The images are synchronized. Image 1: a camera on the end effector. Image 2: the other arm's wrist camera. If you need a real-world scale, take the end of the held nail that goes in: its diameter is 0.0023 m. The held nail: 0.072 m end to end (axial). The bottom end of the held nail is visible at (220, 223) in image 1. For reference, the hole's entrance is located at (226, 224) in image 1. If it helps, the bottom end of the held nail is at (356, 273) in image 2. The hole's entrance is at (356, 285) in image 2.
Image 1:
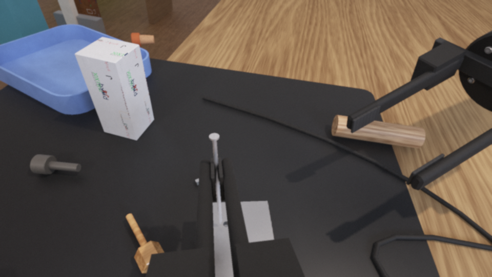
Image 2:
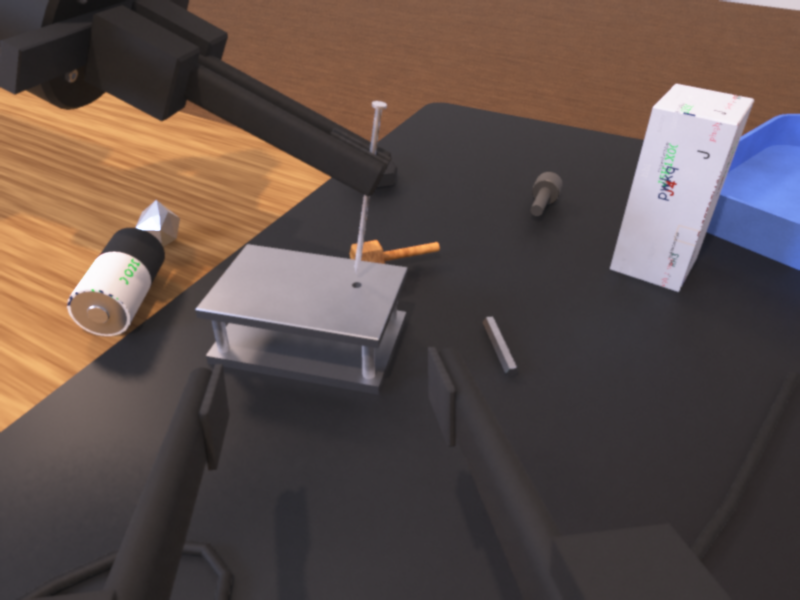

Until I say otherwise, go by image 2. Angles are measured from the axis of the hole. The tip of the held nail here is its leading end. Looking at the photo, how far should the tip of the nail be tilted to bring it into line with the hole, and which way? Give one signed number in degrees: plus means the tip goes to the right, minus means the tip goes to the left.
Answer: 8°
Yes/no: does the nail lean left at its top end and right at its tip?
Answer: no
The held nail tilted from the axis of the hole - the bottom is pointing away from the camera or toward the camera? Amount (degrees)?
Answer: 1 deg toward
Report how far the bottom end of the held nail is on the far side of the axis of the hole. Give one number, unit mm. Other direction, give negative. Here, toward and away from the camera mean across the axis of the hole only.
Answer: 4.1
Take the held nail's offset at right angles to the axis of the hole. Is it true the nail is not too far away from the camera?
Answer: No
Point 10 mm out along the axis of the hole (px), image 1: (226, 216)
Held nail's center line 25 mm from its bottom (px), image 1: (218, 198)
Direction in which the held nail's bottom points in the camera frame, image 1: [-0.01, 0.80, 0.60]
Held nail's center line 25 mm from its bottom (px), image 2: (363, 220)
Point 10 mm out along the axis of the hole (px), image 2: (356, 264)
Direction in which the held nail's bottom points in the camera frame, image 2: [-0.15, 0.79, 0.59]
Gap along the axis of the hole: 2.9 mm
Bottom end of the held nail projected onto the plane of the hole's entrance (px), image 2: (356, 279)
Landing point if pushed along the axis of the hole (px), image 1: (220, 226)
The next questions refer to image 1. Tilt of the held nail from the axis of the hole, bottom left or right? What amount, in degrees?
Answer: 4 deg right
